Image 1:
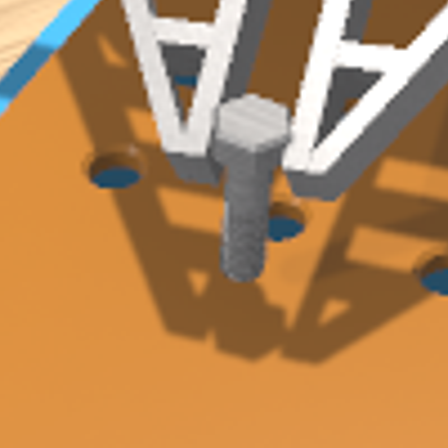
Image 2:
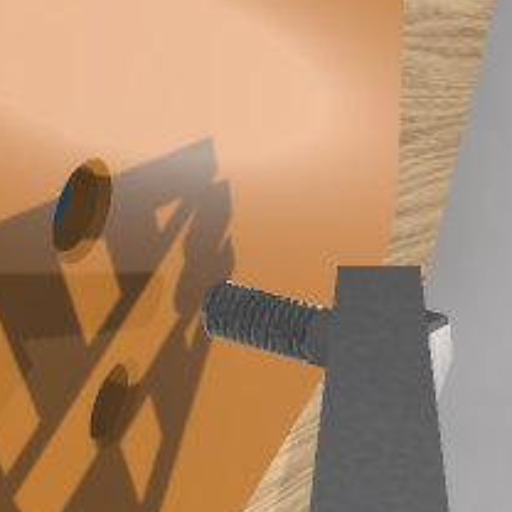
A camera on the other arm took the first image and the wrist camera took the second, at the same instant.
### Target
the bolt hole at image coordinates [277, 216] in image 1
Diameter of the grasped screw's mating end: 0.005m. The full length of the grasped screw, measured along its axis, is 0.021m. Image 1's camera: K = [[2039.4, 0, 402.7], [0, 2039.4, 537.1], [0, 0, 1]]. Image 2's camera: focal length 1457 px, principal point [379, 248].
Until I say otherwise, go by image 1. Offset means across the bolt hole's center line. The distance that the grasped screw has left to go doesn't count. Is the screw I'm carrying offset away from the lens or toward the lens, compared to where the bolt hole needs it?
It's offset toward the lens.
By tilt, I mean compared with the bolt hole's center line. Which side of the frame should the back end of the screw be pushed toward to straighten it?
Left
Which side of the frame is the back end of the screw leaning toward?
Right
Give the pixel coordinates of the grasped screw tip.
[242, 266]
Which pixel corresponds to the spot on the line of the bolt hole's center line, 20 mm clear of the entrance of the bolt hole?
[268, 75]
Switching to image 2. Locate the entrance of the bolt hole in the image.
[115, 404]
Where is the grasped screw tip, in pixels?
[215, 307]
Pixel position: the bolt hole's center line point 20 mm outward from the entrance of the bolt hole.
[340, 481]
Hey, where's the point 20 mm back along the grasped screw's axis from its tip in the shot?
[428, 366]
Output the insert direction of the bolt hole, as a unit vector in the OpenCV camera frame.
[-0.92, -0.27, 0.27]
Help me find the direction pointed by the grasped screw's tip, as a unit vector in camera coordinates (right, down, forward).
[-0.90, -0.22, 0.38]
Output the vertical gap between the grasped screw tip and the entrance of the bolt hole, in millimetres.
3 mm
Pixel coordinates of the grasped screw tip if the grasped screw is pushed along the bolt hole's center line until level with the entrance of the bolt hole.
[182, 296]
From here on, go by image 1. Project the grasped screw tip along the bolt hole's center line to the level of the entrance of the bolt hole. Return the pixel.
[243, 288]
